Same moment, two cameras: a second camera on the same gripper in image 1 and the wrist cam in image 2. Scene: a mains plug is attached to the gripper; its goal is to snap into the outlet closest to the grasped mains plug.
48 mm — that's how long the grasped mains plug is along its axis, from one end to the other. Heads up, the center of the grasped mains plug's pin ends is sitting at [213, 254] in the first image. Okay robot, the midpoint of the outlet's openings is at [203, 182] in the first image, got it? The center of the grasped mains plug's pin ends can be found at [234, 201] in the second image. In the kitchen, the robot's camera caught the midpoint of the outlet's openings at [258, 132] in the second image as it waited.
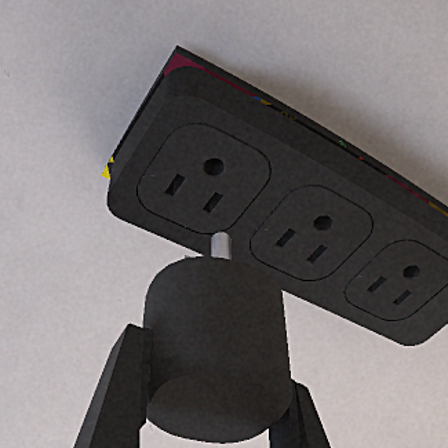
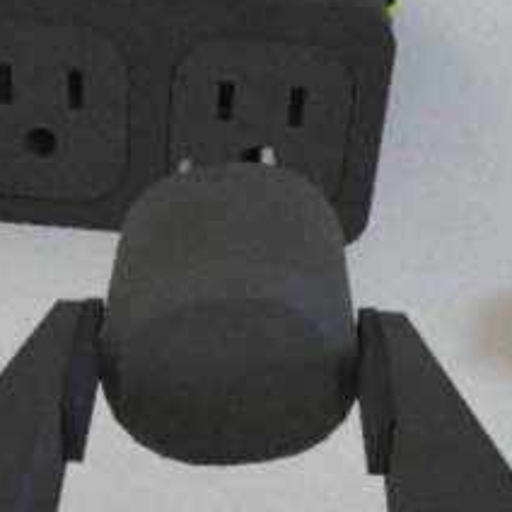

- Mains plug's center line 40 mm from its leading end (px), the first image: [213, 381]
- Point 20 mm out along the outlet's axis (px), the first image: [204, 225]
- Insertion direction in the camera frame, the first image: [-0.02, -0.76, 0.65]
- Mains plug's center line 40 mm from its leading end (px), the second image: [229, 347]
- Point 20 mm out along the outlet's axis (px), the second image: [255, 182]
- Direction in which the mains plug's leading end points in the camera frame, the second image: [0.04, -0.51, 0.86]
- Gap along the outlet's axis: 28.9 mm
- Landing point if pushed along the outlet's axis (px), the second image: [240, 127]
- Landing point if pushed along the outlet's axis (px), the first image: [211, 188]

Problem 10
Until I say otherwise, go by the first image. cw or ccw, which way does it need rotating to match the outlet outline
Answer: cw

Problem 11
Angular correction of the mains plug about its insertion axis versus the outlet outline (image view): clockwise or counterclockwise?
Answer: clockwise

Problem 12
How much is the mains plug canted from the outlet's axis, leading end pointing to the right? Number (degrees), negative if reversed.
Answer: 1

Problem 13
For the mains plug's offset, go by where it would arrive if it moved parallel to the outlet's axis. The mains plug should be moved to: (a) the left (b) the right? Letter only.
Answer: a

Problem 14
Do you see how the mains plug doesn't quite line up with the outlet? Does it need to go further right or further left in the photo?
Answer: It needs to go further left.

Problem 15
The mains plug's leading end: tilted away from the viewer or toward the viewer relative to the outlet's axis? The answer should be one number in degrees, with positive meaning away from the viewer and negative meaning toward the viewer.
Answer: 0

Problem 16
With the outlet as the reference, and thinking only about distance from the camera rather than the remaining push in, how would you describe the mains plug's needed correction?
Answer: Closer to the camera

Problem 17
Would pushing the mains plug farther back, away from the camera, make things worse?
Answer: Yes

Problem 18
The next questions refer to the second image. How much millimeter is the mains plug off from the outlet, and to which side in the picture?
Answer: 3.2 mm to the left

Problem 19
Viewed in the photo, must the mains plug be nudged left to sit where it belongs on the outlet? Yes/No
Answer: No

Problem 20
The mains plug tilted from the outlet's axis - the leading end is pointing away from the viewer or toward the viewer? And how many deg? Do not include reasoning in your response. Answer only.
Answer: 0°
